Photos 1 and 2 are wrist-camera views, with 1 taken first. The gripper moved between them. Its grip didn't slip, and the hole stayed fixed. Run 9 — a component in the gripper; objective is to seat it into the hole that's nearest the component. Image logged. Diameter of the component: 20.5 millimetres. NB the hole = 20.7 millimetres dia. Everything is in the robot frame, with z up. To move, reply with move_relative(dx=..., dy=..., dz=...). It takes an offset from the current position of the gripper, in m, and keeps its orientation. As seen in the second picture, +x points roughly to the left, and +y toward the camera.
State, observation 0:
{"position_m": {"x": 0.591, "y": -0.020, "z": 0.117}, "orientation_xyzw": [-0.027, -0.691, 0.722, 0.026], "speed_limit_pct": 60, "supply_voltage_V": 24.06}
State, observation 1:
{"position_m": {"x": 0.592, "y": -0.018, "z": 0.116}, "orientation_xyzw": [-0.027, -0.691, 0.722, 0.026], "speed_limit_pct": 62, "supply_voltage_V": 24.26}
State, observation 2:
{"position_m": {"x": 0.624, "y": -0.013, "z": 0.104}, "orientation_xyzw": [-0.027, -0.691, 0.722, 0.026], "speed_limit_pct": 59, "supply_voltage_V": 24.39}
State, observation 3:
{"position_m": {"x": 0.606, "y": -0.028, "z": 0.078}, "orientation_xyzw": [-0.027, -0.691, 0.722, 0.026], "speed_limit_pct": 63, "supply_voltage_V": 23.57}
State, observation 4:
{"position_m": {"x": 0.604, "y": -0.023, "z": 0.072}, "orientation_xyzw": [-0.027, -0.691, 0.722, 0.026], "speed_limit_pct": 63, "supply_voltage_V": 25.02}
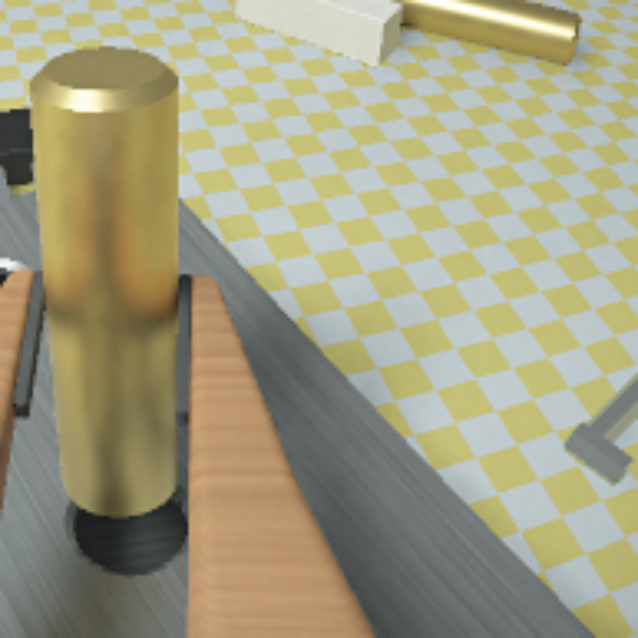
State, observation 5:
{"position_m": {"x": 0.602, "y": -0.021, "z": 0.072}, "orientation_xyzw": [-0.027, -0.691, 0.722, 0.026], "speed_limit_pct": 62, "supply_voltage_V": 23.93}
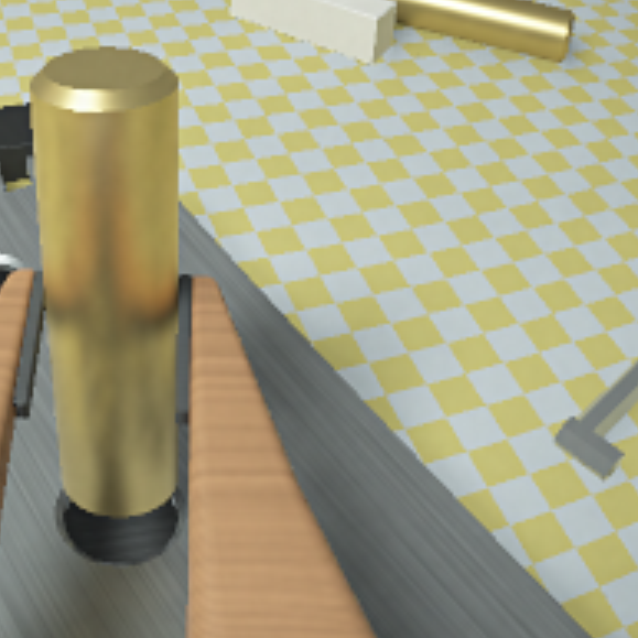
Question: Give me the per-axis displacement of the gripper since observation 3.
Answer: {"x": -0.004, "y": 0.007, "z": -0.006}
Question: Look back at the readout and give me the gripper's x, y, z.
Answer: {"x": 0.602, "y": -0.021, "z": 0.072}
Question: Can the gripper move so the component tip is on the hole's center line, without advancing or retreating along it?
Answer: move_relative(dx=0.000, dy=0.003, dz=0.000)
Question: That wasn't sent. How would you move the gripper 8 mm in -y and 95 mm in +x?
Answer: move_relative(dx=0.095, dy=-0.008, dz=0.000)
